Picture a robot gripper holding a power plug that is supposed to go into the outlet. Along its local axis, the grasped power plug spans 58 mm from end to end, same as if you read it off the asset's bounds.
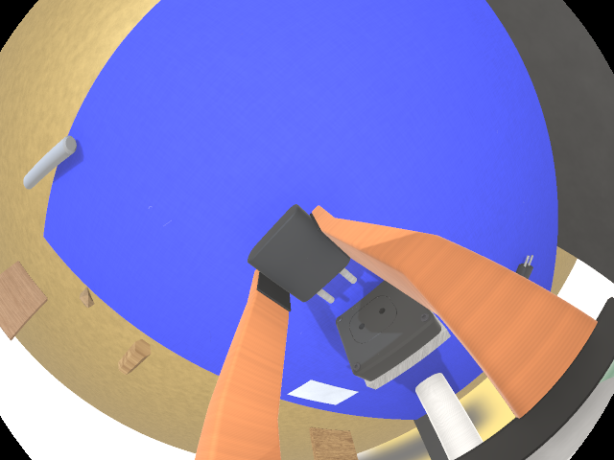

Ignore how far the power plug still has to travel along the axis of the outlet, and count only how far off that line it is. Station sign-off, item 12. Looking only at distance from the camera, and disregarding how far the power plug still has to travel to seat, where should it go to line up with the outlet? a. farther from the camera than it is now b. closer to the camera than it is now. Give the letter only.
a
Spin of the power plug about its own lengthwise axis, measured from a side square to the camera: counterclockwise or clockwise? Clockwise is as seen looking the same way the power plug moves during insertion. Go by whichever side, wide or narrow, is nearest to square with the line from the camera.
Clockwise
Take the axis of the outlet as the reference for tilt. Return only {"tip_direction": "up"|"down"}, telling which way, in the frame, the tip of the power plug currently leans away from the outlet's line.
{"tip_direction": "up"}
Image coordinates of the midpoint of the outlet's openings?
x=371, y=318
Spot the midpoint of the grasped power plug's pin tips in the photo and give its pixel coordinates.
x=343, y=291
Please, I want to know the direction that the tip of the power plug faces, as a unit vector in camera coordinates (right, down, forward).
[0.72, 0.62, 0.30]
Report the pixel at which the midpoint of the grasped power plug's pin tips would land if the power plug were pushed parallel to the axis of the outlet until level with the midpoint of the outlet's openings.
x=374, y=318
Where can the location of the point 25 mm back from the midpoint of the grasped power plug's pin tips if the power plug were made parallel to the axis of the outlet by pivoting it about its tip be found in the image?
x=317, y=268
